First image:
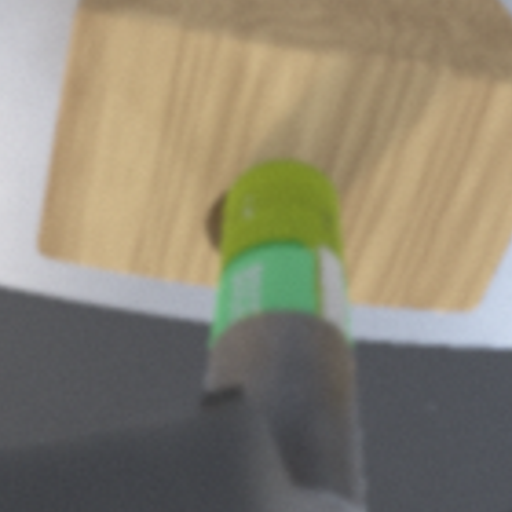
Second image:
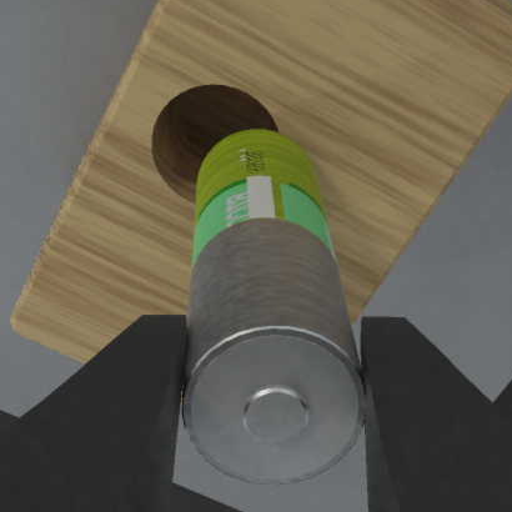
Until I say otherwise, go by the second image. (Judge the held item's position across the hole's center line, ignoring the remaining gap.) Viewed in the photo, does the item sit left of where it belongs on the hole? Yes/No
No

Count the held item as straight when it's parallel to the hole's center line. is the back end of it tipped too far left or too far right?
right

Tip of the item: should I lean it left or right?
Right.

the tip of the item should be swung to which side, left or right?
right

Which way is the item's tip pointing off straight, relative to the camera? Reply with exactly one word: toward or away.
away

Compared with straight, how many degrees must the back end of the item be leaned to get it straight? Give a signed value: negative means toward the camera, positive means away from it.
+5°

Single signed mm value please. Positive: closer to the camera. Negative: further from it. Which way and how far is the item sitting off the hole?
-3.6

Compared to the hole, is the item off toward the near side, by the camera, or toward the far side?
Toward the far side, 3.6 mm.
